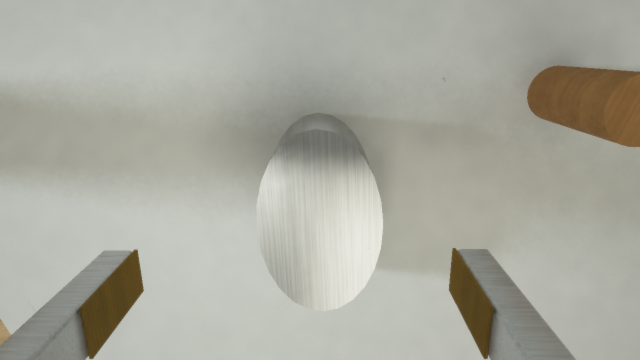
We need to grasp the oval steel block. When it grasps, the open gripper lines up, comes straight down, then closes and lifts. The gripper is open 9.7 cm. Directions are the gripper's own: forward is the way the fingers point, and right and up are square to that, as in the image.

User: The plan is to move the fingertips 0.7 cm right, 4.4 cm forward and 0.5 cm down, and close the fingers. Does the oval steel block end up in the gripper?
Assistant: No.
